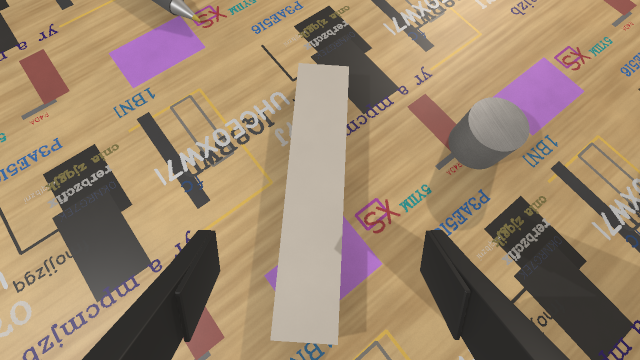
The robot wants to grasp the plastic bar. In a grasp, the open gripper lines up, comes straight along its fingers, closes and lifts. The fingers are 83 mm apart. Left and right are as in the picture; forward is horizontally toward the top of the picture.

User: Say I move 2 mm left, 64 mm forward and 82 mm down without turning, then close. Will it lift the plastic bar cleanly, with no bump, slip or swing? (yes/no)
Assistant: yes

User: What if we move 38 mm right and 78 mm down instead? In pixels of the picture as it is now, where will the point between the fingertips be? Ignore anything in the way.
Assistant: (376, 264)

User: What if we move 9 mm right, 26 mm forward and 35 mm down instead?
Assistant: (336, 208)

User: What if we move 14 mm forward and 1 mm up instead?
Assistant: (321, 216)

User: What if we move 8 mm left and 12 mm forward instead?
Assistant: (303, 221)

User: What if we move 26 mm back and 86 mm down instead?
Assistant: (317, 306)

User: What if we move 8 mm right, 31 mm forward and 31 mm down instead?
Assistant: (334, 197)

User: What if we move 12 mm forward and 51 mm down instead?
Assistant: (318, 238)
